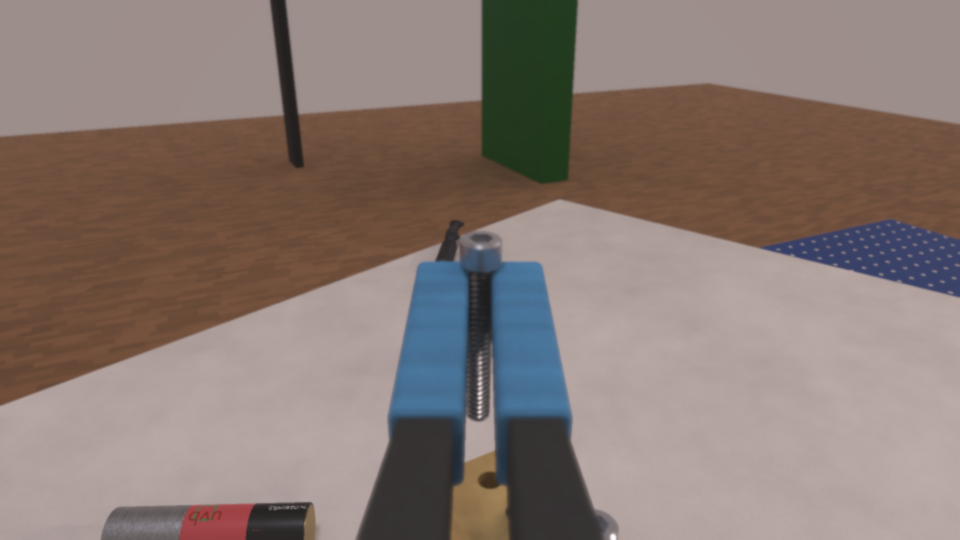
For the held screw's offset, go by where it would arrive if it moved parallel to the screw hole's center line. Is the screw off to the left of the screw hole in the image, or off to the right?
It's off to the left.

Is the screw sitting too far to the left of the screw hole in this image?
Yes

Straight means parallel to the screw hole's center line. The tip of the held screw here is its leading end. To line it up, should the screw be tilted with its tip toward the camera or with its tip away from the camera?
Tilt it 2.4° with its tip toward the camera.
